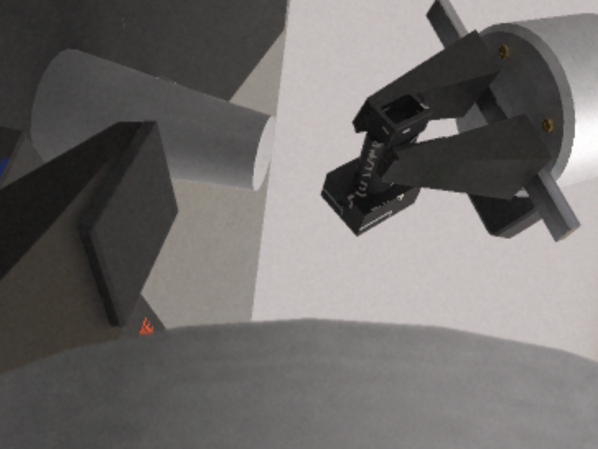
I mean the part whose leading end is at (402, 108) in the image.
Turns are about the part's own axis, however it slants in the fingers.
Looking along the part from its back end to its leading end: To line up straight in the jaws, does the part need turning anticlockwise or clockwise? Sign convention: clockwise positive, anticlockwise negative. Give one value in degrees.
-12
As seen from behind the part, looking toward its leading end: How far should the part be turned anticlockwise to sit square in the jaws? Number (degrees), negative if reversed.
12
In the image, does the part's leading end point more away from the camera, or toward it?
Toward
